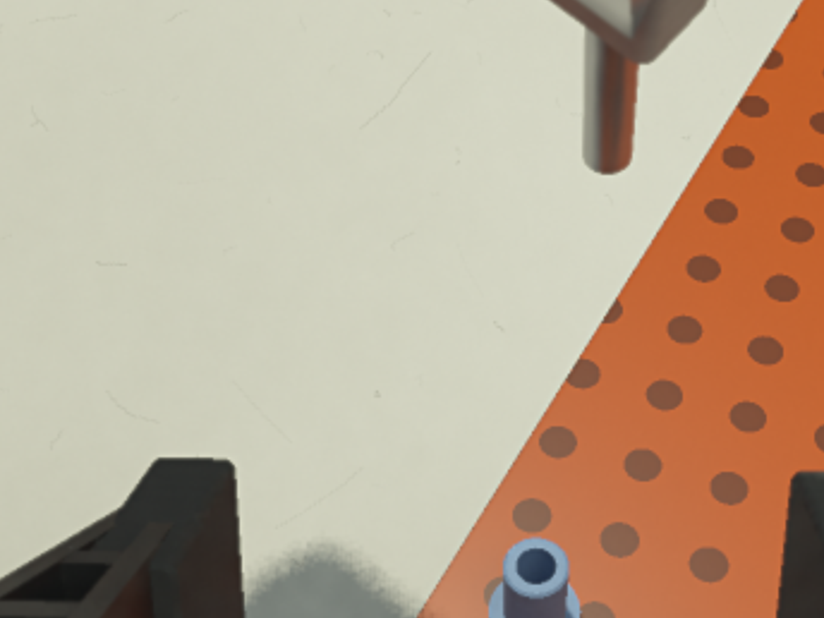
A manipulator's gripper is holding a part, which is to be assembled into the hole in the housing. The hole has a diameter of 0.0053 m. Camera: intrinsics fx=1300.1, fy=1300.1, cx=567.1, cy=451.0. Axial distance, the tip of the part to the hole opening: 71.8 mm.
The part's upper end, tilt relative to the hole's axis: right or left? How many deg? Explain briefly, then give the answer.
Bottom at (607, 153)
10 mm back along its center line: (611, 73)
If it were straight, that would be at (615, 58)
The difference has a component of 4.0 px left
At about 13.21 px/mm, that's 4.0 / 13.21 = 0.3 mm
Its upper end leans asin(0.3 / 10) = 2° that way, so its bottom points right
Final answer: left, 2 degrees

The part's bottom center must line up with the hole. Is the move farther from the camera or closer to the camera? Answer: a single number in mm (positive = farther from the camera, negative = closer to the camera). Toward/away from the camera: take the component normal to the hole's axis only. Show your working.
Bottom at (607, 153), hole at (536, 566)
Gap along the axis ≈ 71.8 mm
Pushed straight in, it lands at (572, 553)
Its miss has a component of 14.7 px farther from the camera
Scale that way ≈ 6.93 px/mm
Offset = 14.7 / 6.93 = 2.1 mm
Final answer: -2.1

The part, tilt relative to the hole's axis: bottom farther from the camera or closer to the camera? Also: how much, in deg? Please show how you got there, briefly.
If it were straight, the part would be seen about 45° from end-on
It's seen about 36° from end-on
Its upper end leans 45 - 36 = 9° closer to the camera, so its bottom points farther from the camera
Final answer: farther, 9 degrees
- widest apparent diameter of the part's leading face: 50 px
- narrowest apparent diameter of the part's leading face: 42 px
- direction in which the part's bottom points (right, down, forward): [0.00, 0.40, 0.92]
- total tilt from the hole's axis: 9 degrees
